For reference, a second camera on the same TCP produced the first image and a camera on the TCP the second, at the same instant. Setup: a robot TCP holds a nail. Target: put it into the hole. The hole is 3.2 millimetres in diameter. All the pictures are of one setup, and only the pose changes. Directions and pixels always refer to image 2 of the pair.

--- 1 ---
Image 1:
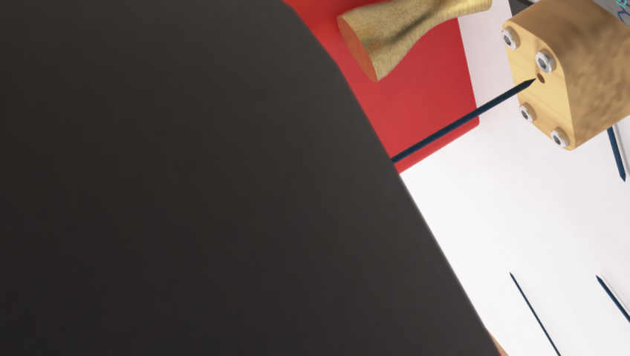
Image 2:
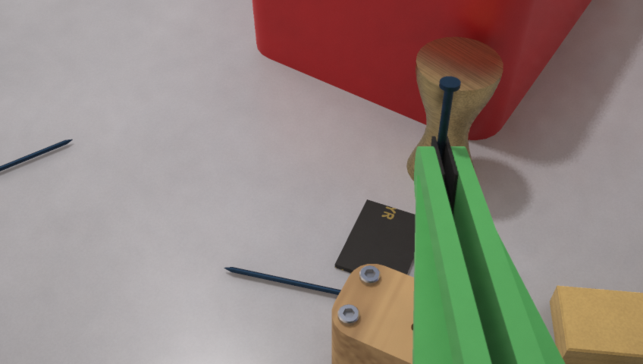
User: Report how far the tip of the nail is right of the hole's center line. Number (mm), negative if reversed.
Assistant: -0.5
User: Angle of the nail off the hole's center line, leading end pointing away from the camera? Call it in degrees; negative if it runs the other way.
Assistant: -6
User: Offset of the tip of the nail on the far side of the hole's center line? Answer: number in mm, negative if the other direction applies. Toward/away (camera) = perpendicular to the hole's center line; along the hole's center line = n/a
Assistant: +1.9

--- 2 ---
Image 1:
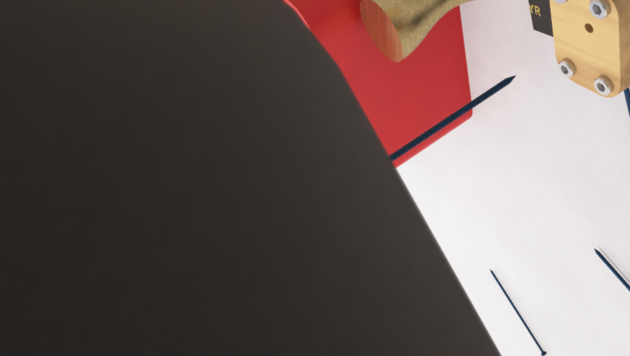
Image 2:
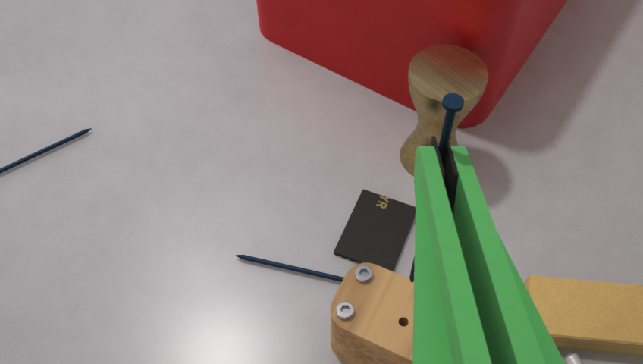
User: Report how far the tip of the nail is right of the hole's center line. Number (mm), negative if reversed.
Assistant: -0.3
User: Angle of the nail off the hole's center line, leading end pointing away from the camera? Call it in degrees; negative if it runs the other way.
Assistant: -1
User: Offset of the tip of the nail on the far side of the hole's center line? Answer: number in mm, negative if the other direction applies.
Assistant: +1.3
